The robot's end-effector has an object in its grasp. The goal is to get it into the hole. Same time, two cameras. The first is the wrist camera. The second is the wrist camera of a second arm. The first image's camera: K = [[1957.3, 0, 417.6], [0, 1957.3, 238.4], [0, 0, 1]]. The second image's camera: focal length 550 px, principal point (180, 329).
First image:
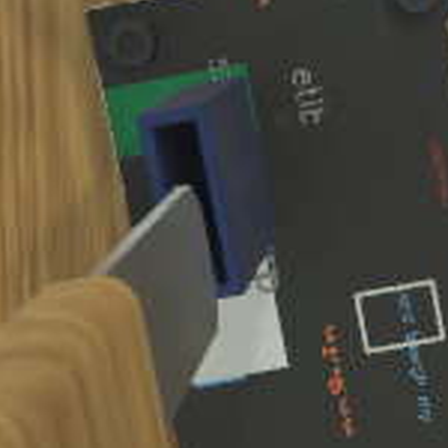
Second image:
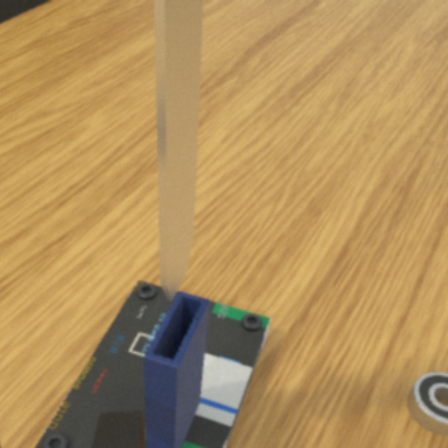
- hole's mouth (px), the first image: (190, 206)
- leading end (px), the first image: (205, 247)
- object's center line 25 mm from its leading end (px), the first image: (177, 286)
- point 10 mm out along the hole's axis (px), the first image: (178, 219)
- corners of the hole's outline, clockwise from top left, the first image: (151, 127), (194, 119), (228, 284), (186, 292)
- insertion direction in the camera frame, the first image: [0.01, -0.15, 0.99]
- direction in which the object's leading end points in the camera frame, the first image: [0.00, -0.15, 0.99]
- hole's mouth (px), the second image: (178, 325)
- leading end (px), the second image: (177, 287)
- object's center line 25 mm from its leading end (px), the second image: (178, 192)
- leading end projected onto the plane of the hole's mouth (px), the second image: (176, 312)
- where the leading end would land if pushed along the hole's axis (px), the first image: (213, 235)
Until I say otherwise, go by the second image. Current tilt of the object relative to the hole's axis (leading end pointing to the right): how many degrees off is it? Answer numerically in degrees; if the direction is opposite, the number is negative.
+1
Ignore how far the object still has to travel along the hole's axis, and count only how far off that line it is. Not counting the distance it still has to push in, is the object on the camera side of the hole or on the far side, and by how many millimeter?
On the far side, 4.1 mm.
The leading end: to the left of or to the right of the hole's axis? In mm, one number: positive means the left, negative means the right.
+0.6
